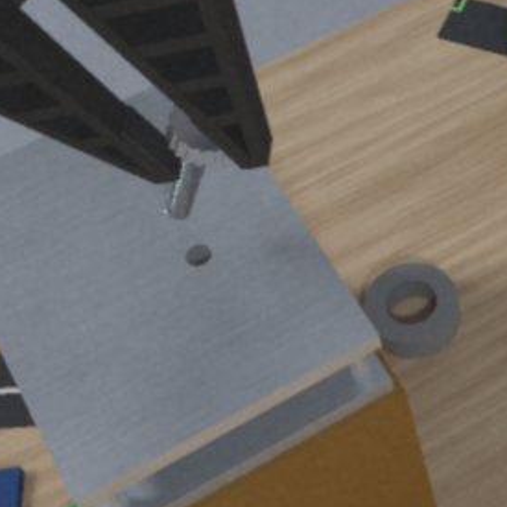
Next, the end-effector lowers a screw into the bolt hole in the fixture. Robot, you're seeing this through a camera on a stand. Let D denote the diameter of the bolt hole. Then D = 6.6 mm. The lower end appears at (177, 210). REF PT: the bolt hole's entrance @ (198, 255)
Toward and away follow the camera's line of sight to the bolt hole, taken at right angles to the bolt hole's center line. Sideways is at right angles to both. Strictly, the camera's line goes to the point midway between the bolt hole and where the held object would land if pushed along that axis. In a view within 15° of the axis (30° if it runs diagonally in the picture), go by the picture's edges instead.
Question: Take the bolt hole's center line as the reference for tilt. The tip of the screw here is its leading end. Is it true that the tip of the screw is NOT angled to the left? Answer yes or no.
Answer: no

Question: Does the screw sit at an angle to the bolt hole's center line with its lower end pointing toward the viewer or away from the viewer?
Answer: away

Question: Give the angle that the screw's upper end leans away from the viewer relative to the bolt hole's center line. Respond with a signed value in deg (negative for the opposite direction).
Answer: -16

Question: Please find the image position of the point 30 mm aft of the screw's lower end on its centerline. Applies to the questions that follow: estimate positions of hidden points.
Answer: (197, 144)

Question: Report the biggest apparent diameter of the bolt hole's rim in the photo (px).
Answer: 27 px

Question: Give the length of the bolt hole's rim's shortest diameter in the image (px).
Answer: 21 px

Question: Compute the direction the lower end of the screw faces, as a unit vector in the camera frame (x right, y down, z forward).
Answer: [-0.41, 0.42, 0.81]

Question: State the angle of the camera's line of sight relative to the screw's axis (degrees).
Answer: 30°

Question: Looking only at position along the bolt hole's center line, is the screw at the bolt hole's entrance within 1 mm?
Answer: no

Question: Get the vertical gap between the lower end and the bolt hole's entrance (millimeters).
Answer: 19.1 mm

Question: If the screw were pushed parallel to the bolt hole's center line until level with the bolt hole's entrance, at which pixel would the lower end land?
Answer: (198, 254)

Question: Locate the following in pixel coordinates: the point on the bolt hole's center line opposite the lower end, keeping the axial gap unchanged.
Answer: (177, 211)
